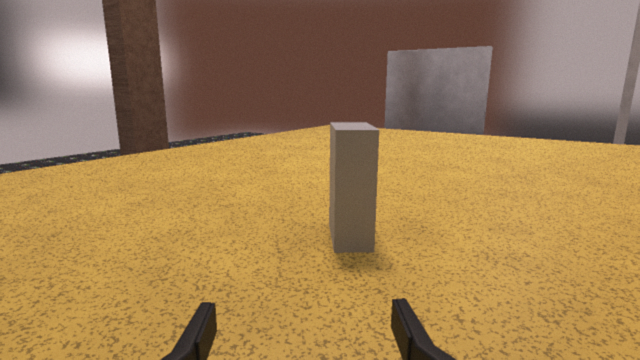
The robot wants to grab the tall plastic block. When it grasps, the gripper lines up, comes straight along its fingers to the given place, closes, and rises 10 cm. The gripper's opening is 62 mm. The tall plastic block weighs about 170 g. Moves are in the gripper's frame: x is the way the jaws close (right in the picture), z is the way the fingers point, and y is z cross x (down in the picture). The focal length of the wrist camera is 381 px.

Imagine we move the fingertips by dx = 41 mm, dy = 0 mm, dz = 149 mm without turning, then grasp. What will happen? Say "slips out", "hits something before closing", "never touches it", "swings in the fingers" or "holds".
never touches it

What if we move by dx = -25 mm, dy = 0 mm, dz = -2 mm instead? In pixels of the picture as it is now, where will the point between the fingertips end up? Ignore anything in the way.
(232, 319)

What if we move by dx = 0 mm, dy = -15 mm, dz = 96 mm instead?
(304, 198)

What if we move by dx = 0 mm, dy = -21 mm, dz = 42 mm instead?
(304, 218)

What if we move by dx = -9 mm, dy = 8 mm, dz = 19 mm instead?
(281, 305)

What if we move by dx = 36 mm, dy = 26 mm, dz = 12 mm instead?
(393, 352)

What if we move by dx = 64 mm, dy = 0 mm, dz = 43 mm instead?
(440, 259)

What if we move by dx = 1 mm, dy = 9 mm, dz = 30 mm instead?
(307, 293)

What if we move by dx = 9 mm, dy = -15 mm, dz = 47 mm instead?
(324, 226)
